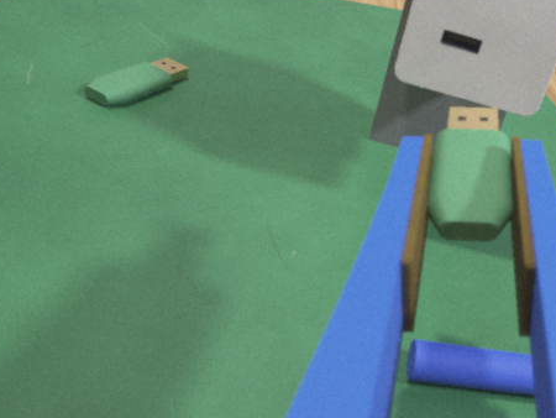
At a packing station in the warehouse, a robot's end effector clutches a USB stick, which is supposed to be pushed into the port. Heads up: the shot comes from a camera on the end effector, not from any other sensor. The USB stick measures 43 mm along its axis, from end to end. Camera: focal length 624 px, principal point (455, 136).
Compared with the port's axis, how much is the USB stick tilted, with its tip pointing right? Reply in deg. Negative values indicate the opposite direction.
+1

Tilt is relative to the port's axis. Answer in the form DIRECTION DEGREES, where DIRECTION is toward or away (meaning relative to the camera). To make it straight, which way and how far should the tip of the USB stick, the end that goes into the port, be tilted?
away 4

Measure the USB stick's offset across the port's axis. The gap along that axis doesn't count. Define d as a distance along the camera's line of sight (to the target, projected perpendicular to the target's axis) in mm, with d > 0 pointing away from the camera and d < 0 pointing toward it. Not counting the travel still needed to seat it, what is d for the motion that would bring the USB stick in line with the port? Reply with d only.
-3.4

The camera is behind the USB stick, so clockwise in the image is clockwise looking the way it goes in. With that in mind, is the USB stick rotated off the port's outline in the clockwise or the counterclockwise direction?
It's rotated off in the counterclockwise direction.

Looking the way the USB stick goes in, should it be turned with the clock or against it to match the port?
With it

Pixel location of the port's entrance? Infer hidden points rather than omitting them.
(461, 42)

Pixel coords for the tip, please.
(473, 114)

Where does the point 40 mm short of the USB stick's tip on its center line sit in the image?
(469, 219)

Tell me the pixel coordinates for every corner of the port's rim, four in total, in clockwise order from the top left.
(444, 29), (482, 40), (478, 54), (439, 43)

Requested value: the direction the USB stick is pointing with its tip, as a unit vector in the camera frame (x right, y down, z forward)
[0.04, -0.54, 0.84]

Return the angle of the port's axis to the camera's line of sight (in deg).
20°

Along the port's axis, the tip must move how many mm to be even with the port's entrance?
43.2 mm

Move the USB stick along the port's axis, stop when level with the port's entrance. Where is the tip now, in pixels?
(473, 53)

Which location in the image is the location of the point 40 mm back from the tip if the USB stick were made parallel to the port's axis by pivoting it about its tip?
(473, 207)
